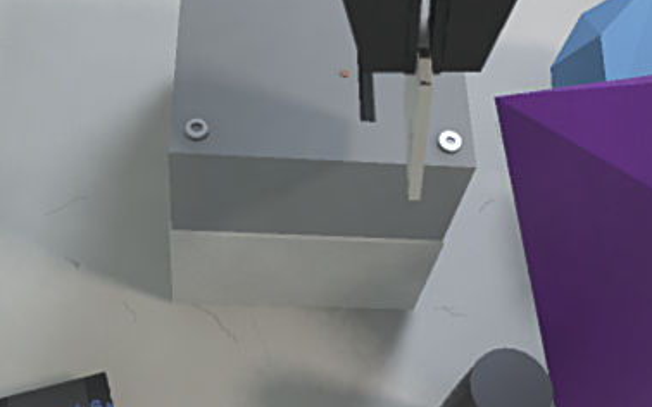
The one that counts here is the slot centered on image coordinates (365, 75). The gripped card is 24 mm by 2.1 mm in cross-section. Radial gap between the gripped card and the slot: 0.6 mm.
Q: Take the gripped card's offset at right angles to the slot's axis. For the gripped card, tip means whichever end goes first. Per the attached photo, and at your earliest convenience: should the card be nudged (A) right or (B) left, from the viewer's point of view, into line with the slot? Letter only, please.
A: B
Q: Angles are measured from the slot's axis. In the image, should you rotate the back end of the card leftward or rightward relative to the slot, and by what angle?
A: Rightward, 8.2°
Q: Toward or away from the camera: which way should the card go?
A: Away from the camera
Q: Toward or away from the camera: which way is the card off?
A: Toward the camera
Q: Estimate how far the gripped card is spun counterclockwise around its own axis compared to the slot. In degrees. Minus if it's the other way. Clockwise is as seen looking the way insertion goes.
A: -1.6
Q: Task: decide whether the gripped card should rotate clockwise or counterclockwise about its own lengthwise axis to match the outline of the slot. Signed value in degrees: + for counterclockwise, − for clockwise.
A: 1.6
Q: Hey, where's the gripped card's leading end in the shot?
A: (411, 149)
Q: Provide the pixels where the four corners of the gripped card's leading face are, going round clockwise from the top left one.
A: (403, 102), (413, 102), (419, 200), (408, 200)
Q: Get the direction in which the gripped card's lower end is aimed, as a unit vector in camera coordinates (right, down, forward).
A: [0.01, 0.56, 0.83]
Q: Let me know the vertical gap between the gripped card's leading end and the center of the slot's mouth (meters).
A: 0.013 m
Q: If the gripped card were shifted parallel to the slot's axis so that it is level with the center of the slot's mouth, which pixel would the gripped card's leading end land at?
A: (399, 184)
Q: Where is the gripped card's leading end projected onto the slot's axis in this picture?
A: (374, 36)
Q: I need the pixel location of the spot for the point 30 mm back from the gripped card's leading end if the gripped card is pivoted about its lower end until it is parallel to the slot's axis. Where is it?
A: (446, 47)
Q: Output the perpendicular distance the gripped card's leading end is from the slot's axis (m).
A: 0.029 m
